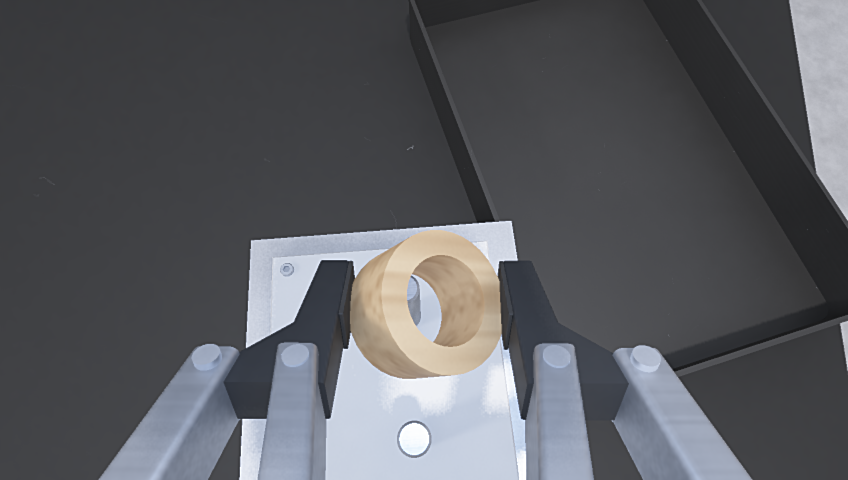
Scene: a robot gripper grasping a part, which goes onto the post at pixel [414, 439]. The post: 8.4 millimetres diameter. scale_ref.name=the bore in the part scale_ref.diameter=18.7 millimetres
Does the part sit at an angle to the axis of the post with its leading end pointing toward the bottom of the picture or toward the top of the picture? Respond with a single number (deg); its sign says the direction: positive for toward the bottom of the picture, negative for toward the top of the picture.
-2.0
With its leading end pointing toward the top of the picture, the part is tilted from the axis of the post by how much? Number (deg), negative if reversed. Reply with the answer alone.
2.0
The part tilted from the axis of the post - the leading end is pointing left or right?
Left
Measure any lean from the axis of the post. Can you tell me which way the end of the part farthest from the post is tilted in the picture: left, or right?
Right
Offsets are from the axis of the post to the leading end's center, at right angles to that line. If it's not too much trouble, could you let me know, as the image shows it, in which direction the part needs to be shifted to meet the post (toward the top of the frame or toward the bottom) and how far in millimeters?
Toward the bottom of the frame, 27.3 mm
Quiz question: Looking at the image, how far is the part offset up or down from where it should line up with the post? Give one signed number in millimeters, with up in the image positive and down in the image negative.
+27.3 mm
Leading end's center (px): (407, 312)
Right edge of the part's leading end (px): (460, 318)
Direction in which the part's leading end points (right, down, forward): [-0.51, 0.27, 0.82]
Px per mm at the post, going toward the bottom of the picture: 4.5
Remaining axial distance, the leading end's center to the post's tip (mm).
Hard to tell when looking along the axis: roughly 9 to 22 mm. A side view would settle it.
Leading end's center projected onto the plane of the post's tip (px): (409, 324)
